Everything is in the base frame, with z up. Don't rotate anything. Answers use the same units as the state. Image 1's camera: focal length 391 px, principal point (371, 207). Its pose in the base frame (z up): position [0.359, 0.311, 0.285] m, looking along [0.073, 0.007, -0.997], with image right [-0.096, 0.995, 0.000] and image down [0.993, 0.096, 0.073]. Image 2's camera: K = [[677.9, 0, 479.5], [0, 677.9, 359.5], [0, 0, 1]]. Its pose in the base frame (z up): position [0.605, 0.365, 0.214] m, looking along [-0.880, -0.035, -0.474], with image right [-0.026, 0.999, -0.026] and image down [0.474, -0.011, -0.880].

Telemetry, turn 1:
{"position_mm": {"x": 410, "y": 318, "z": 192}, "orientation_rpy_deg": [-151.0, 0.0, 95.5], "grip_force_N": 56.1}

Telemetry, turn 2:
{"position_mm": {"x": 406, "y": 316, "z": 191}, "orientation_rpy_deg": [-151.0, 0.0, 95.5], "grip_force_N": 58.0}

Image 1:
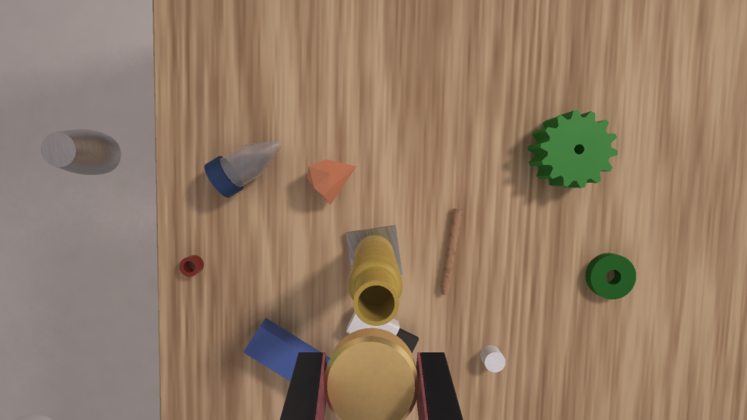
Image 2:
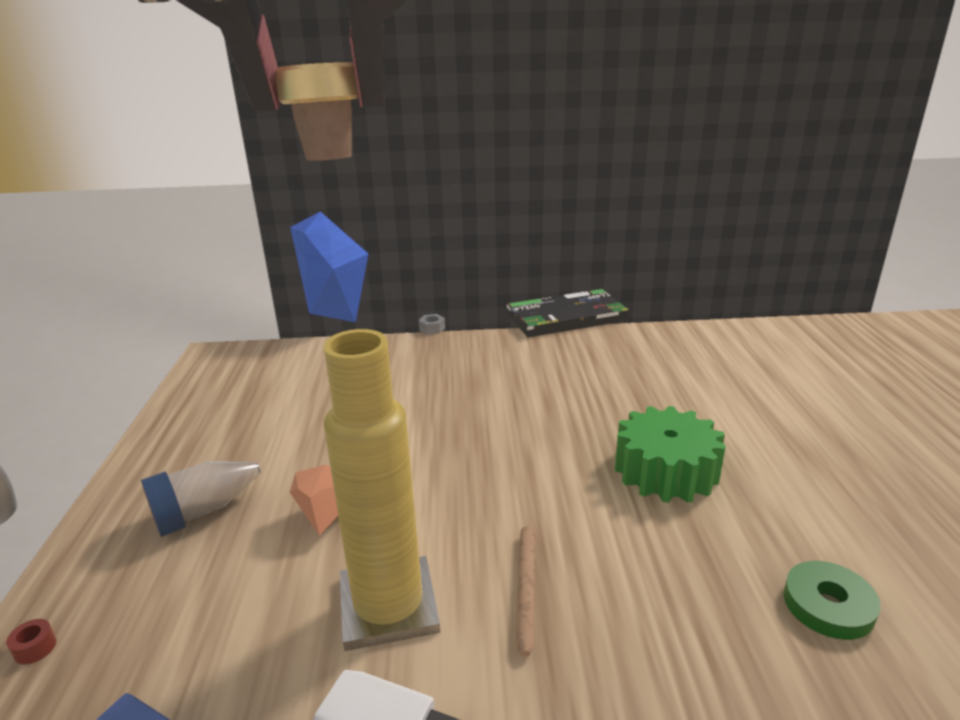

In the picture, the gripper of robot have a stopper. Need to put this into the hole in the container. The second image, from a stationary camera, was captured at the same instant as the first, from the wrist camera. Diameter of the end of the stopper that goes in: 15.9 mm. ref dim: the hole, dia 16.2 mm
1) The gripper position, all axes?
{"x": 406, "y": 316, "z": 191}
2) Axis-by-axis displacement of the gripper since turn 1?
{"x": -4, "y": -2, "z": -1}
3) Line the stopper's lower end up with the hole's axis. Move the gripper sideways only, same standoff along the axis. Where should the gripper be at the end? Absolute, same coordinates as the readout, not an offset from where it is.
{"x": 410, "y": 318, "z": 191}
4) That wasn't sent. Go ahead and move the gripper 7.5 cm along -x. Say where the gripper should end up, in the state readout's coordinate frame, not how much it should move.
{"x": 331, "y": 316, "z": 191}
